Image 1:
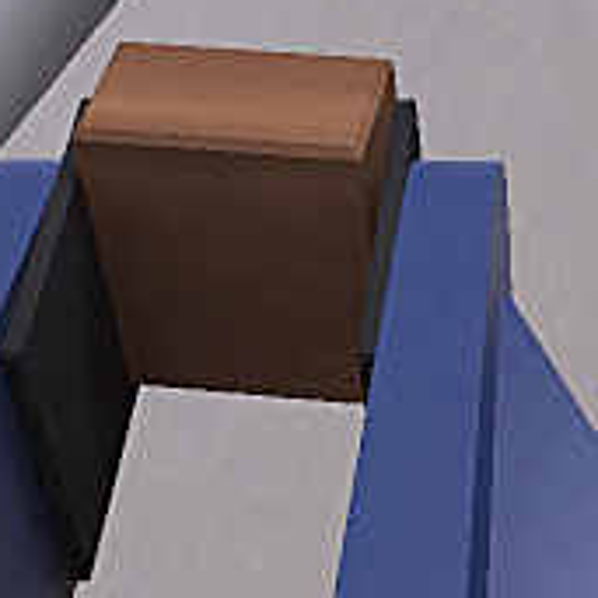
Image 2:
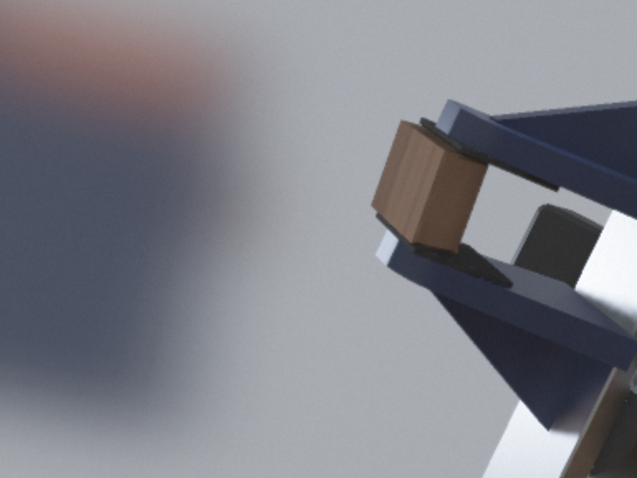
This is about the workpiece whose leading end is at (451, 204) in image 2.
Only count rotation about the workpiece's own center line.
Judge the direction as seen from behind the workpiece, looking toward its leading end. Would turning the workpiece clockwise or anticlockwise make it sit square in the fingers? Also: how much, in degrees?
anticlockwise, 6°
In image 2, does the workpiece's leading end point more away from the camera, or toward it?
toward
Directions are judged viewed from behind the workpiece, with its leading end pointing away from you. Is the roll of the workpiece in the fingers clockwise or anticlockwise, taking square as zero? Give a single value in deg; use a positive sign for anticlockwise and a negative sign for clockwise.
-6
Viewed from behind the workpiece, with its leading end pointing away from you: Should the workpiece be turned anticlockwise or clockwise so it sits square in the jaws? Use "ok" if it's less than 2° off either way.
anticlockwise
